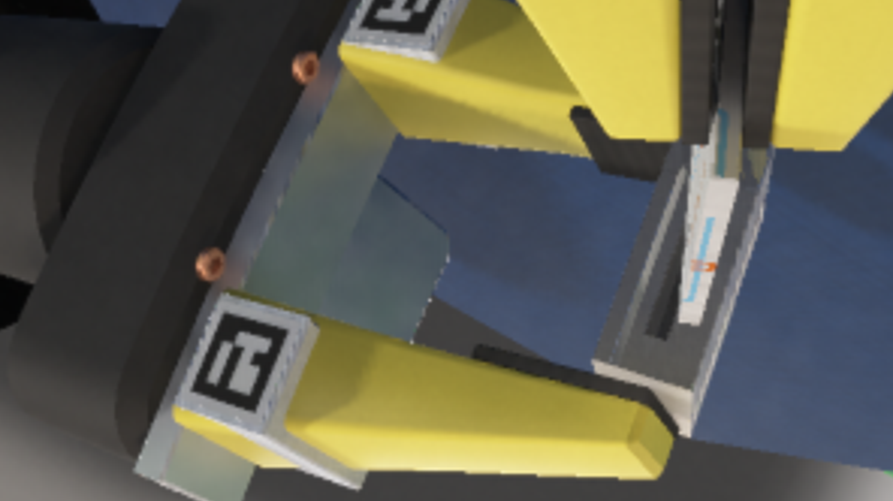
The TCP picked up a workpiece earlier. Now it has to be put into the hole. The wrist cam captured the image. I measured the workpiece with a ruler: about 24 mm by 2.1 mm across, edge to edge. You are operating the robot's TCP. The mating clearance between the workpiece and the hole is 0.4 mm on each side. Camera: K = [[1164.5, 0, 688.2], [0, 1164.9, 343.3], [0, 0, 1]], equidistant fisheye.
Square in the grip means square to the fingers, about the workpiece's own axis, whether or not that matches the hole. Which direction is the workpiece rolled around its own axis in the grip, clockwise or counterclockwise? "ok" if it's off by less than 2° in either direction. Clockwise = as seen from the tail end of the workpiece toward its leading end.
ok

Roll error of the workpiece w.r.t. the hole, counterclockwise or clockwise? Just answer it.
counterclockwise

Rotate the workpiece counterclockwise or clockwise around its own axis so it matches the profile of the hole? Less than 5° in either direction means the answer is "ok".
clockwise

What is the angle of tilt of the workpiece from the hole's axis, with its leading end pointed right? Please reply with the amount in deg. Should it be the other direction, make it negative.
-4

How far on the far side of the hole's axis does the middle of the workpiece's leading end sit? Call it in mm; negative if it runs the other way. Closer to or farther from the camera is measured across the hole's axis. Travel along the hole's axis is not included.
-6.4

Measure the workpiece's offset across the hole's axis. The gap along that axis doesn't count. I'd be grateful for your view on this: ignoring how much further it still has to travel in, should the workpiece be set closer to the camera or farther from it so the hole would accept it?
farther
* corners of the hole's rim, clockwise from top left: (706, 157), (728, 163), (666, 341), (644, 334)
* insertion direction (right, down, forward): [-0.01, 0.30, 0.95]
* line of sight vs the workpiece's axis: 25°

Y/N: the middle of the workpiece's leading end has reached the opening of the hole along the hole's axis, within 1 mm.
no
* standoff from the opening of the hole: 25.2 mm
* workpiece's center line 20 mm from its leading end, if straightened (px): (702, 116)
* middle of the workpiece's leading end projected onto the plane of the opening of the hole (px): (693, 296)
